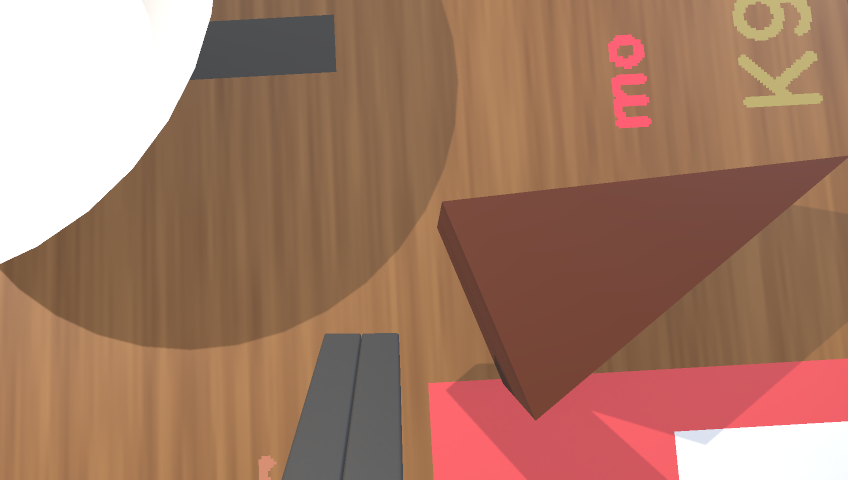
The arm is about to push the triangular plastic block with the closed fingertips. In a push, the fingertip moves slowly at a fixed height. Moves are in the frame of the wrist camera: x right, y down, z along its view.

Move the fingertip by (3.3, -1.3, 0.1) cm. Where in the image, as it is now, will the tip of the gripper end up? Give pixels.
(519, 288)

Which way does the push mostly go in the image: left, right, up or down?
right

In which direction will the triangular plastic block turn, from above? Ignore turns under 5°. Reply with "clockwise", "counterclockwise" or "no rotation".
no rotation
